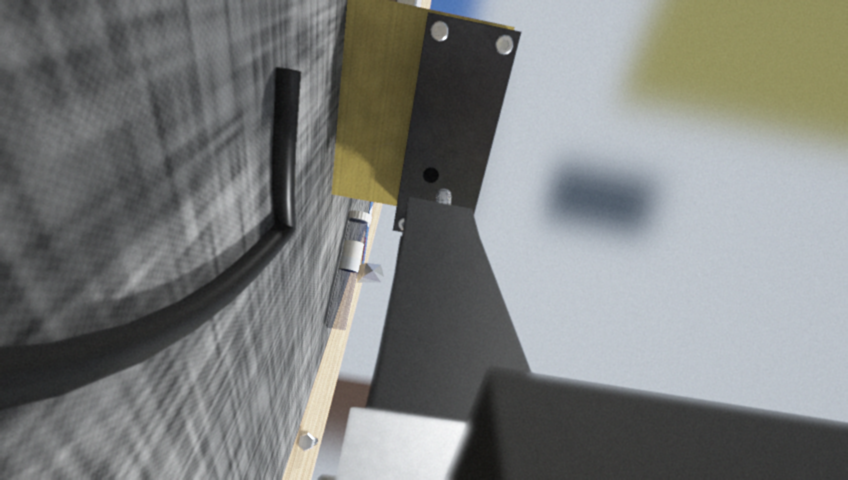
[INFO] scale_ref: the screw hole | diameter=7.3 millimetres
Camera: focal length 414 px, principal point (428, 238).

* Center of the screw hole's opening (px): (430, 175)
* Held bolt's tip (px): (443, 195)
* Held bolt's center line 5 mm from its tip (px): (443, 199)
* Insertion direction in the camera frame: [0.04, -0.45, 0.89]
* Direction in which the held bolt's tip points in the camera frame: [0.06, -0.38, 0.92]
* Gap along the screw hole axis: 21 mm
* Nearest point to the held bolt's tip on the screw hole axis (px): (429, 191)
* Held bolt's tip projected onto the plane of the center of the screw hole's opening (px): (444, 178)
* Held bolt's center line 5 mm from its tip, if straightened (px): (443, 200)
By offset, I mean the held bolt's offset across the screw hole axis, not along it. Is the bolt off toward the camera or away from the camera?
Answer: away from the camera
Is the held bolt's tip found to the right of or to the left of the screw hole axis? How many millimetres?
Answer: Right, 6 mm
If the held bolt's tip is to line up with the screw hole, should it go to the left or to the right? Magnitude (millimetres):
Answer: Left, 6 mm
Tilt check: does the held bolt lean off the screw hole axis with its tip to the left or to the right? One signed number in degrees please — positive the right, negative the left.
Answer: 2
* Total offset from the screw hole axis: 6 mm
